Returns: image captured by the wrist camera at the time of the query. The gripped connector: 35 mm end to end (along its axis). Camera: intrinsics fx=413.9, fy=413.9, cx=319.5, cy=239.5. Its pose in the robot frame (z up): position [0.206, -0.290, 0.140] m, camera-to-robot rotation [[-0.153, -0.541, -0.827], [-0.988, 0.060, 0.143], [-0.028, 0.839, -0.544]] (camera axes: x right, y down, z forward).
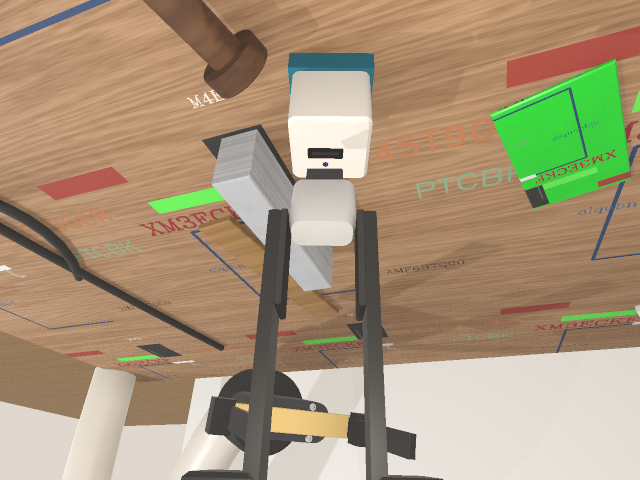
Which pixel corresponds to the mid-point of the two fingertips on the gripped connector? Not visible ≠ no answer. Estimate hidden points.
(322, 220)
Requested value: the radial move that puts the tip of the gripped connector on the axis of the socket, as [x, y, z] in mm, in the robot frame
[-1.2, 0.2, 0.0]
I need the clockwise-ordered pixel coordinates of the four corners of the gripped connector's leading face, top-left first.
(307, 168), (342, 168), (342, 180), (307, 179)
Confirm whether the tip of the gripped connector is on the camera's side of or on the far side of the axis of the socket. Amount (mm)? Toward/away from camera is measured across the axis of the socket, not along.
1 mm to the camera's side
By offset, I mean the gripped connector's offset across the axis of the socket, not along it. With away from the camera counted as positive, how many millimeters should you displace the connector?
1 mm
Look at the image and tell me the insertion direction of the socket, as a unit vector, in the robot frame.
[0.00, 0.00, -1.00]
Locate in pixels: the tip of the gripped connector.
(324, 174)
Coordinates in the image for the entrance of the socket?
(325, 153)
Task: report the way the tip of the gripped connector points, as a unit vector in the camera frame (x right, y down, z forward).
[0.03, -0.59, 0.81]
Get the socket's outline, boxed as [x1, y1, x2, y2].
[307, 148, 343, 158]
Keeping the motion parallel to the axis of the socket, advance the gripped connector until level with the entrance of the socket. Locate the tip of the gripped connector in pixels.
(325, 151)
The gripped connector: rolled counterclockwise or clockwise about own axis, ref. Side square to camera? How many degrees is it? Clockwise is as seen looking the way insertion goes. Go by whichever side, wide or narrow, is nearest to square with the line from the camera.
2° counterclockwise
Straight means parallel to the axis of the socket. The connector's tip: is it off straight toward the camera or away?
Away, by 21°.
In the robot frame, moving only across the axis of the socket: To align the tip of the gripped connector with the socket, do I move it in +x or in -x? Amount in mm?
1 mm -x
